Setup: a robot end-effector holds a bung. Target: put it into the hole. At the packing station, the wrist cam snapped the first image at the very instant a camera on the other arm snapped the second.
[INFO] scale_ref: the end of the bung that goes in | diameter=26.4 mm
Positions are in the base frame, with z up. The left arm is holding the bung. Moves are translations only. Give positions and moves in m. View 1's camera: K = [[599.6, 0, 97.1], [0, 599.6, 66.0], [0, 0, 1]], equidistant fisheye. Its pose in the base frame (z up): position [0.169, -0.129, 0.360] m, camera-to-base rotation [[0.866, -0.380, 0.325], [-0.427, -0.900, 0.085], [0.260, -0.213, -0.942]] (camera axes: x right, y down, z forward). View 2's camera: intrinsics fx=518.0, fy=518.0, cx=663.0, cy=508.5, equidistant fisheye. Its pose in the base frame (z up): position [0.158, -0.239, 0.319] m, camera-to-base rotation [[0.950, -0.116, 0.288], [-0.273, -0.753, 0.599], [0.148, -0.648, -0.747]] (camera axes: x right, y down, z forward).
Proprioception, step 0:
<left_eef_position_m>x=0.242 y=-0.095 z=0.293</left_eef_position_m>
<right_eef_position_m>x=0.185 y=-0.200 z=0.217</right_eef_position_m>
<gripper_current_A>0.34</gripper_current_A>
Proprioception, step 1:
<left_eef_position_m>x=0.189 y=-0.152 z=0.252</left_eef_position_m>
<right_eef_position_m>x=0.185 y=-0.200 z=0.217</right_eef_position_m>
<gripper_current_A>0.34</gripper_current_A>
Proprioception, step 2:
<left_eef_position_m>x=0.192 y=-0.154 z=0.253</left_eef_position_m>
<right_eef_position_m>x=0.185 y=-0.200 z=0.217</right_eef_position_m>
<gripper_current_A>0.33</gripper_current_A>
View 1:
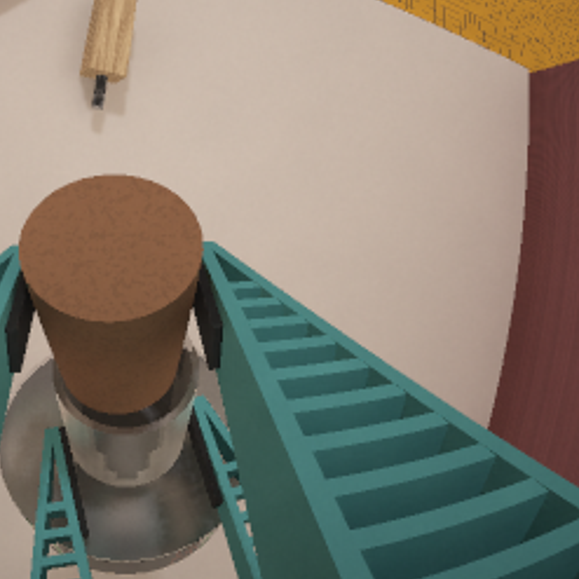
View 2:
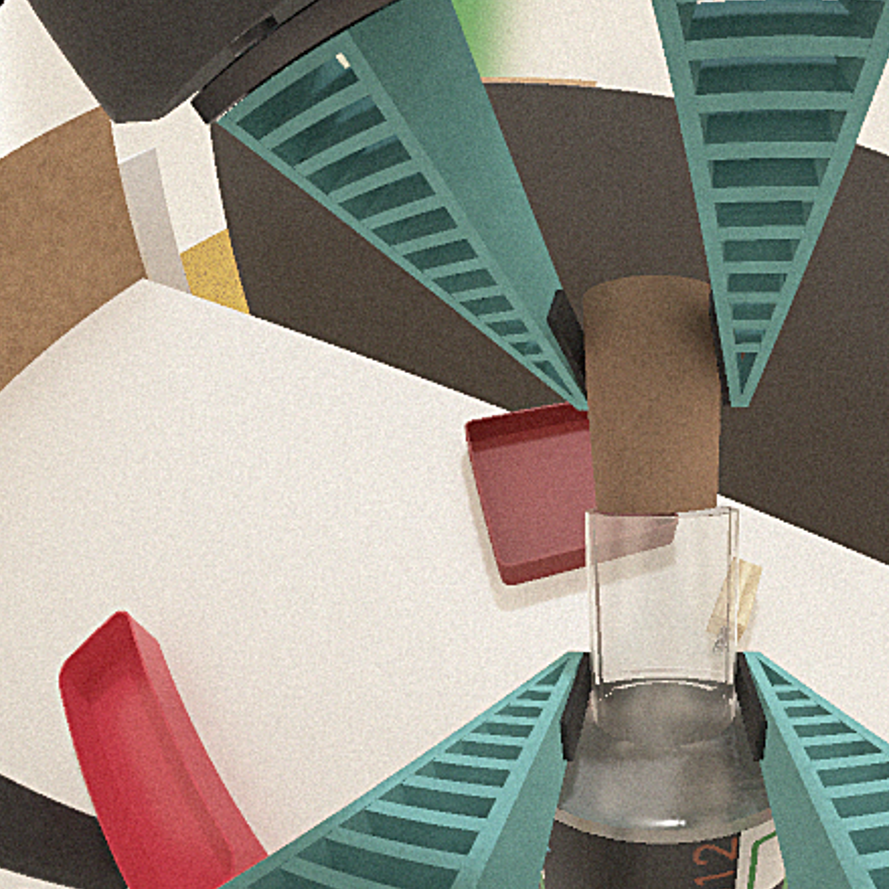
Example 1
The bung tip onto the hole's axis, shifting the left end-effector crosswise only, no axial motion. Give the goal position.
x=0.193 y=-0.155 z=0.254
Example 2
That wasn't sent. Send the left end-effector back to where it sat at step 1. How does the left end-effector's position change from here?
x=-0.003 y=0.002 z=-0.001
